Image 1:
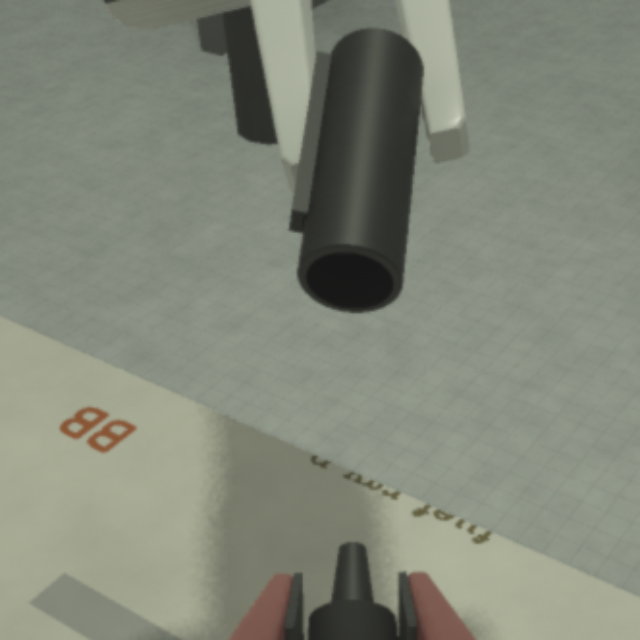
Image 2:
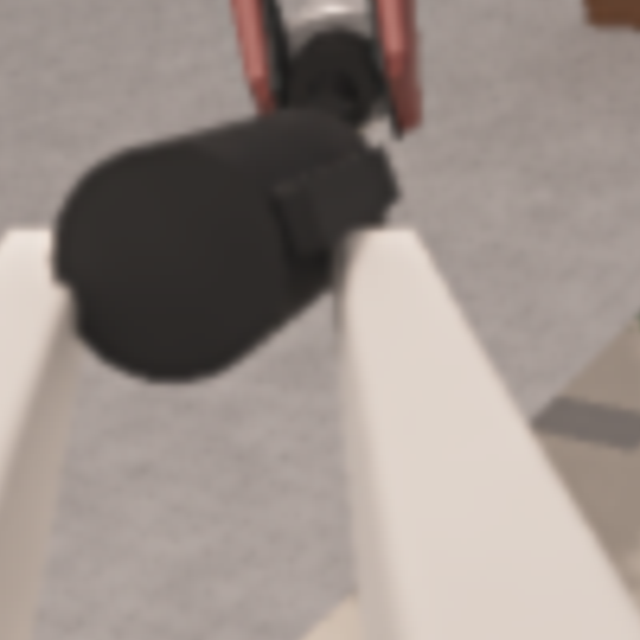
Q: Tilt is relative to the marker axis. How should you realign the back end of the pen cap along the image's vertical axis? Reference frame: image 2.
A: Tilt it down
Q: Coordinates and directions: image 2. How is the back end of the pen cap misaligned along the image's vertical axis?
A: Tilted up
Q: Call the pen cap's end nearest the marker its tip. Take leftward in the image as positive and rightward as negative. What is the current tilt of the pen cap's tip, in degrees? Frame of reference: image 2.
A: -7°
